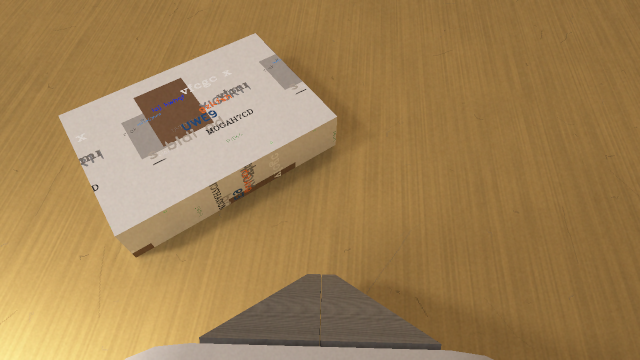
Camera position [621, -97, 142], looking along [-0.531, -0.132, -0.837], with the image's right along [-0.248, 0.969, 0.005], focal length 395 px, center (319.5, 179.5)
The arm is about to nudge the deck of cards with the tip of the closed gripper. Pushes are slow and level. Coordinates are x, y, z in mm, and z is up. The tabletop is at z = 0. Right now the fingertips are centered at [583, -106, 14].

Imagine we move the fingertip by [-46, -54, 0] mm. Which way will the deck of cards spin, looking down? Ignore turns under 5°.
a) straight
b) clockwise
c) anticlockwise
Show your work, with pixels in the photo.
The push goes from [321, 294] to [220, 151].
In the photo, it goes mostly up.
The center of mass is at [203, 130]. Projected to the push's height, it's at [200, 124].
The push's line passes through the center of mass.
Pushing up, through the center of mass, slides it with almost no turn.
Answer: a
